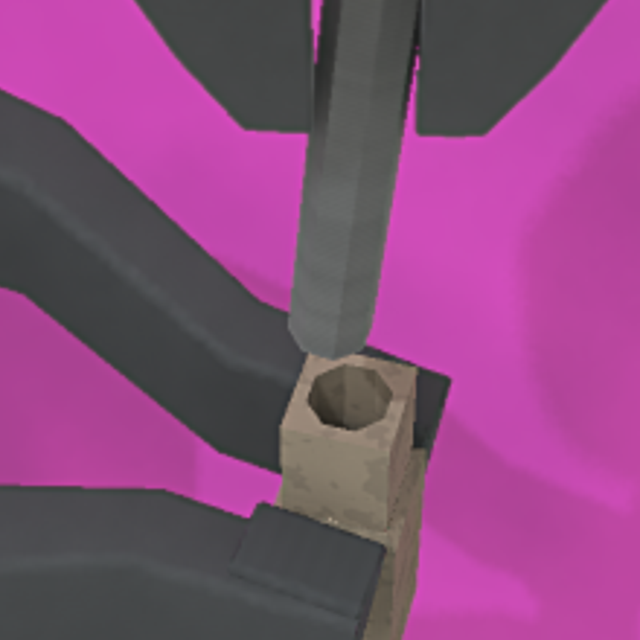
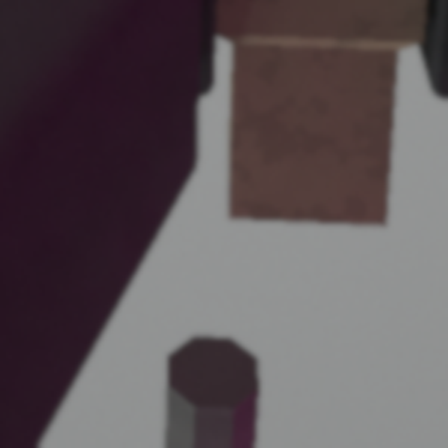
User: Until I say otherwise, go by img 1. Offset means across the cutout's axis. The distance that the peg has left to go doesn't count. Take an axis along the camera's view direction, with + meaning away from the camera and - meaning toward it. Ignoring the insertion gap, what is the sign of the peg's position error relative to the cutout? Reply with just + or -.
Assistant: -
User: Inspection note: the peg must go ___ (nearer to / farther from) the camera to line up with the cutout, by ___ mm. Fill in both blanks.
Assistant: Farther from, 6 mm
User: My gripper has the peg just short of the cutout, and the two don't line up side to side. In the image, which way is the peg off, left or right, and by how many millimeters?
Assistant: Left, 2 mm
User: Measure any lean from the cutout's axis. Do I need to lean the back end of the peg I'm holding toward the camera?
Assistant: No.
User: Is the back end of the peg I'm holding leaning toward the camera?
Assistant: Yes.
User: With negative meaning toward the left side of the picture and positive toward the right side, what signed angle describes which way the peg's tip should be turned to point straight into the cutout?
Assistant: +5°
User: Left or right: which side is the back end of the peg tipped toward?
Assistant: Right
